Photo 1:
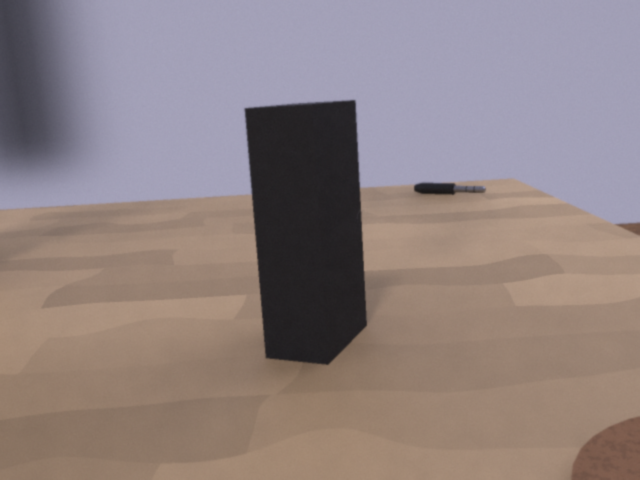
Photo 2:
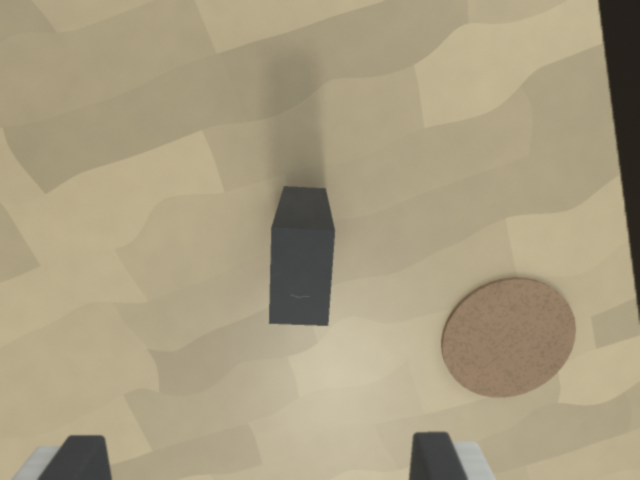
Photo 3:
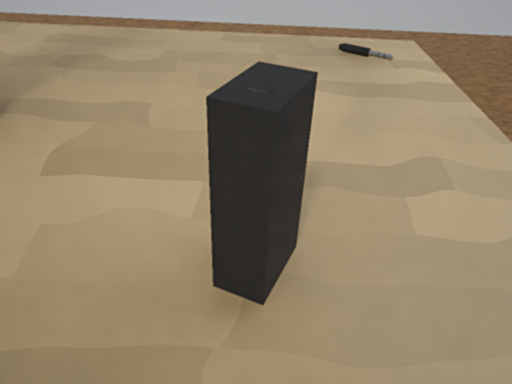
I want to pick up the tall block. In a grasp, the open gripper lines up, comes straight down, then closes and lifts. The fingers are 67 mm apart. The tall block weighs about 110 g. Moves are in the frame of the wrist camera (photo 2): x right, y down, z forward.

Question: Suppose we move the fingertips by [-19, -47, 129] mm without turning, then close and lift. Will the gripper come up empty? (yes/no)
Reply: yes

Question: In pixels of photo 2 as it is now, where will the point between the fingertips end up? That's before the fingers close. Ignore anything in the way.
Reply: [259, 247]

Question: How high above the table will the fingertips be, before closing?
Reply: 55 mm

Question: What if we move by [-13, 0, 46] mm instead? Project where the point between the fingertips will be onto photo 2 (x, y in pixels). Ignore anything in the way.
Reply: [241, 390]

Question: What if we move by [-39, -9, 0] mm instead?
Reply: [89, 423]
